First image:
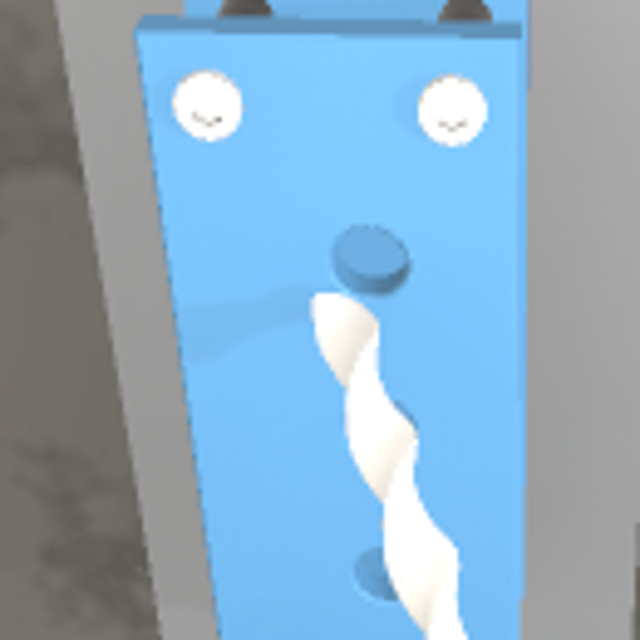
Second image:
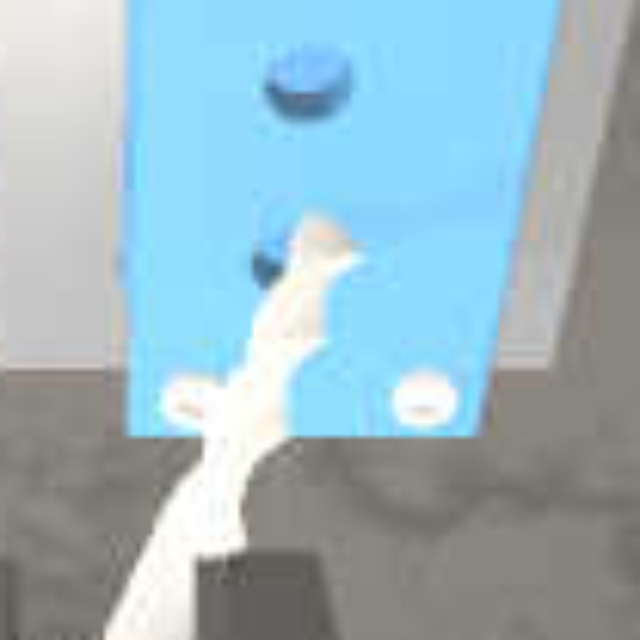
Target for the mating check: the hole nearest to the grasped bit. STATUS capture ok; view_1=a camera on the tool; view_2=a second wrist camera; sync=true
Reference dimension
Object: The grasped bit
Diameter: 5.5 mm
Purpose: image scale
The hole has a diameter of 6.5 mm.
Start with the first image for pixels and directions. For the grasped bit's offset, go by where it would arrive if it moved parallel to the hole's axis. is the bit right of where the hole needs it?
no
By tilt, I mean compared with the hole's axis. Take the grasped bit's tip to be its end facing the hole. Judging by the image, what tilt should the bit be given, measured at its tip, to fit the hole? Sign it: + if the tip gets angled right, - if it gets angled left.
20°
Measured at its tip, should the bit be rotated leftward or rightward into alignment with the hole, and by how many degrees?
Rightward, 20°
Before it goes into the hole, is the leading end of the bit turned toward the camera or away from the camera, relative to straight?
toward
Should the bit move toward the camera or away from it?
toward
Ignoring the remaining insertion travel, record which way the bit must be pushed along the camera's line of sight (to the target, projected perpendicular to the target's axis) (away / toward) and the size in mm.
Toward, 4.1 mm
